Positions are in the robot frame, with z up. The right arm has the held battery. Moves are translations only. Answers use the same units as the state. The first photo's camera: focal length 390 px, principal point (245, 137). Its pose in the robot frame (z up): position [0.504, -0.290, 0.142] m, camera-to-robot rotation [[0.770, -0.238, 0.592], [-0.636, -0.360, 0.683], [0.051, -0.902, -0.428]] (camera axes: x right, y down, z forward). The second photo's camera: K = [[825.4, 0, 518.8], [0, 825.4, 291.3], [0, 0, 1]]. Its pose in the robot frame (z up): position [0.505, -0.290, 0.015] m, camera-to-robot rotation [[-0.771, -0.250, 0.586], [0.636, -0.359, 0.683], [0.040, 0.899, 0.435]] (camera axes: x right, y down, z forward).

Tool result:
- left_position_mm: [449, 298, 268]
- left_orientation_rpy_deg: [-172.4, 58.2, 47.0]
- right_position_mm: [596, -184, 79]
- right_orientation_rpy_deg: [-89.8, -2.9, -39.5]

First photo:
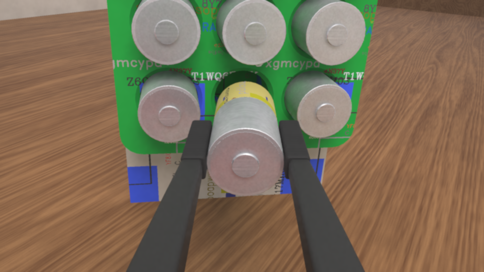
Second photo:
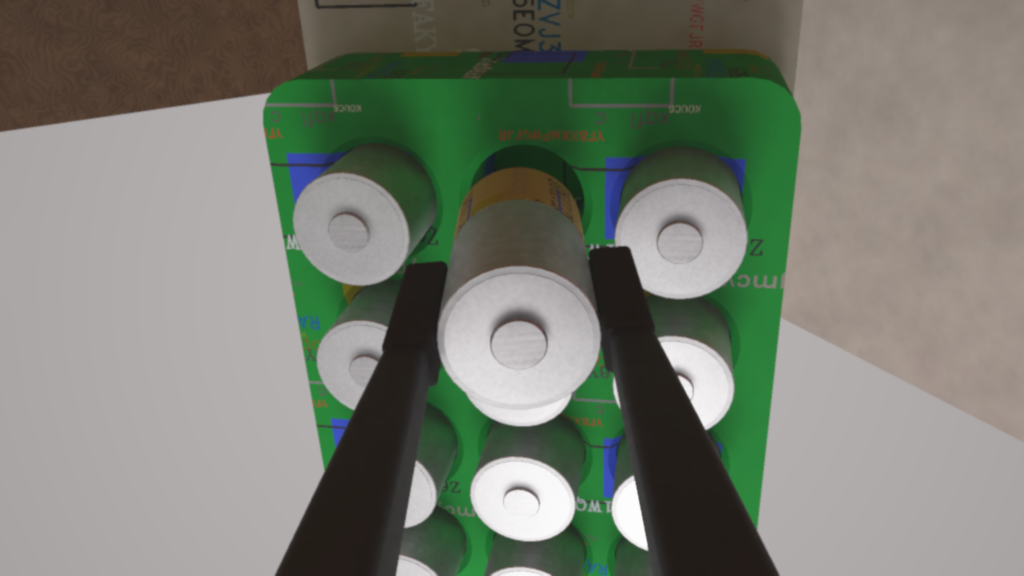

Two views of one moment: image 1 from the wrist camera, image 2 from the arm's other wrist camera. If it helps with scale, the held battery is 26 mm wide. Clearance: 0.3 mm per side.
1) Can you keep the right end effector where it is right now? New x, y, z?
[596, -184, 79]
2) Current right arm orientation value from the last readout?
[-89.8, -2.9, -39.5]
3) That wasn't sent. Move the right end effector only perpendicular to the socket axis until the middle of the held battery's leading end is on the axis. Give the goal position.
[597, -185, 79]
